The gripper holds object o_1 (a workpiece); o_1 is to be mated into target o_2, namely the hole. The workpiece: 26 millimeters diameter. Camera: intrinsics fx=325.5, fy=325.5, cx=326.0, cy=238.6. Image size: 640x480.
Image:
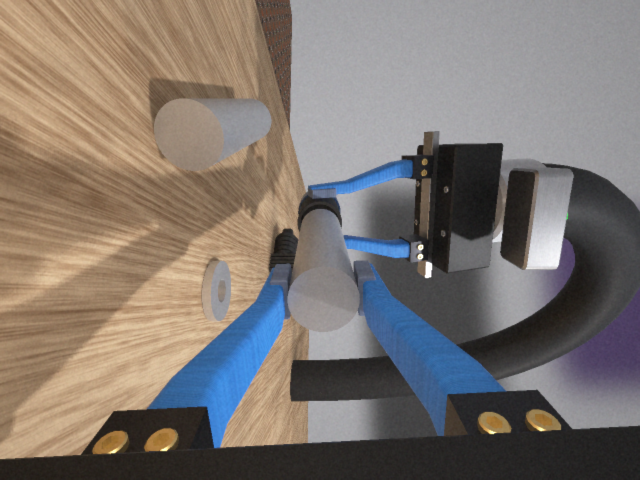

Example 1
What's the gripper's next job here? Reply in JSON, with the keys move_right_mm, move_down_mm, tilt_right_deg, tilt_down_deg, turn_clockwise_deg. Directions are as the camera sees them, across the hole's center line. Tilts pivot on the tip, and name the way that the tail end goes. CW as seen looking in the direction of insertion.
{"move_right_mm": -0.5, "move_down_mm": -0.2, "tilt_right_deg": 0, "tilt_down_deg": 0, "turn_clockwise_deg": 0}
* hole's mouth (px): [319, 223]
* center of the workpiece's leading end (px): [320, 228]
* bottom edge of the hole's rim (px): [319, 242]
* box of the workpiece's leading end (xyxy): [301, 208, 340, 246]
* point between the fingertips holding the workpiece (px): [322, 279]
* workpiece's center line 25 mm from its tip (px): [321, 238]
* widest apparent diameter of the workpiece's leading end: 39 px
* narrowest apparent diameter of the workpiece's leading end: 38 px
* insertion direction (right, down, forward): [-0.03, -0.28, 0.96]
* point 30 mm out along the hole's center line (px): [320, 235]

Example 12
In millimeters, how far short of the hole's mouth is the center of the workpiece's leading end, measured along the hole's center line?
Can't tell exactly from nearly end-on: roughly 0 to 20 mm. A look from the side would settle it.
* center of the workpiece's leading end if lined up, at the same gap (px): [319, 227]
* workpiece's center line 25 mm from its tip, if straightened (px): [321, 238]
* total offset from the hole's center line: 1 mm
